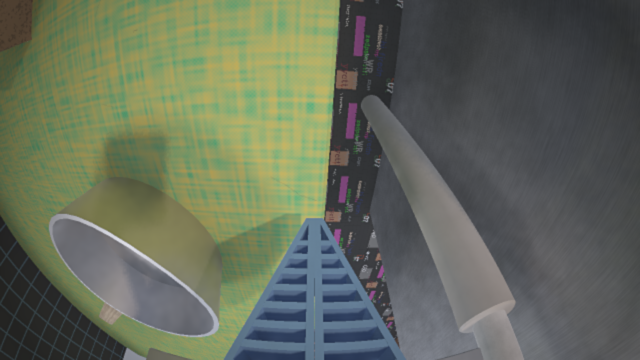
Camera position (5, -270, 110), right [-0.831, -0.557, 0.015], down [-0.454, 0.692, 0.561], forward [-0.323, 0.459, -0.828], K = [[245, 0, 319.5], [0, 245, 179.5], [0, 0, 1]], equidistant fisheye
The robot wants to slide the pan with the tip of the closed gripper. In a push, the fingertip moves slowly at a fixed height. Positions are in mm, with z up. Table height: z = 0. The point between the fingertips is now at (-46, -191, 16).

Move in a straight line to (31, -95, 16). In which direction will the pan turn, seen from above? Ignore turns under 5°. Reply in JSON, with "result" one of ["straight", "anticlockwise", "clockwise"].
{"result": "straight"}
